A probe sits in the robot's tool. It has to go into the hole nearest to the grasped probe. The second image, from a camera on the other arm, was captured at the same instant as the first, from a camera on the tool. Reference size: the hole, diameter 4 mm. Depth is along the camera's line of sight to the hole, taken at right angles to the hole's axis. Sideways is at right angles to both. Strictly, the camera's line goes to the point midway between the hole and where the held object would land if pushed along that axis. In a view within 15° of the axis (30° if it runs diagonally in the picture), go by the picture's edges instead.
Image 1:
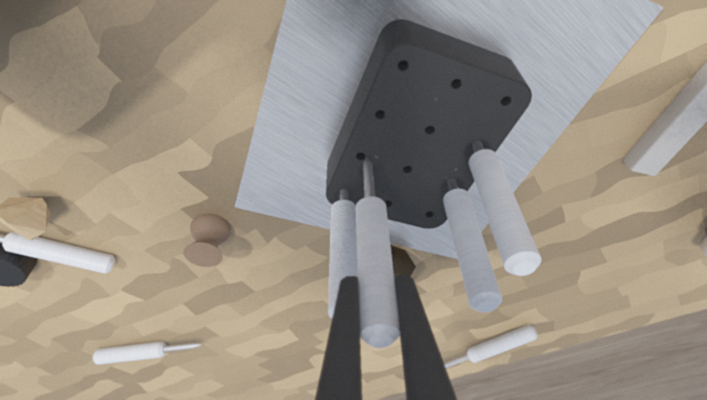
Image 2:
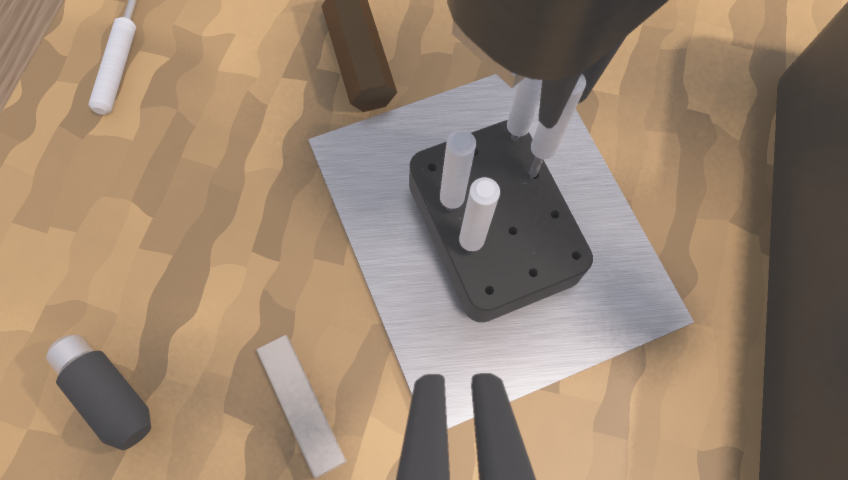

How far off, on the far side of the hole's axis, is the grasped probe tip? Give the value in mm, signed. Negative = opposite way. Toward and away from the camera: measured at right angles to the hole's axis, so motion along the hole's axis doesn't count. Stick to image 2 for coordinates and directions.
-2.3
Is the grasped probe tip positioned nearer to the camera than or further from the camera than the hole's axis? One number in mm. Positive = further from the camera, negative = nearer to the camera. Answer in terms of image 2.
-2.3
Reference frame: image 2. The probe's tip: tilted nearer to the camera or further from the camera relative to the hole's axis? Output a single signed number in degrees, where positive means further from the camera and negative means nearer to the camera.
0.3
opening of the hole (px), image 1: (360, 156)
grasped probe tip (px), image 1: (367, 156)
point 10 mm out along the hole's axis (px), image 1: (361, 172)
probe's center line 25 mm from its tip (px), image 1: (370, 199)
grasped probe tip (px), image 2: (531, 178)
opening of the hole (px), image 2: (534, 174)
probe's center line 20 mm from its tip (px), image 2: (539, 158)
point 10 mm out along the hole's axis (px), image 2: (538, 164)
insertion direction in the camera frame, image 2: [-0.03, 0.34, 0.94]
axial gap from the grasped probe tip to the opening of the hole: 0.2 mm
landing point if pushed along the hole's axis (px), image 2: (531, 178)
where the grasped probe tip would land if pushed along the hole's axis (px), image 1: (367, 156)
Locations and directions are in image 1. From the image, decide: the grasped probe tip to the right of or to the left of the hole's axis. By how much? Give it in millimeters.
2.5 mm right
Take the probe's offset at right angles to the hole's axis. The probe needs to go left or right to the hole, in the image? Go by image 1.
Left
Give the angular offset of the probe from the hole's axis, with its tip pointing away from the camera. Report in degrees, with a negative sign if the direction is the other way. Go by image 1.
0.2
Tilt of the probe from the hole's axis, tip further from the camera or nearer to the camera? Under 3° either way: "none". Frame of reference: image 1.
none
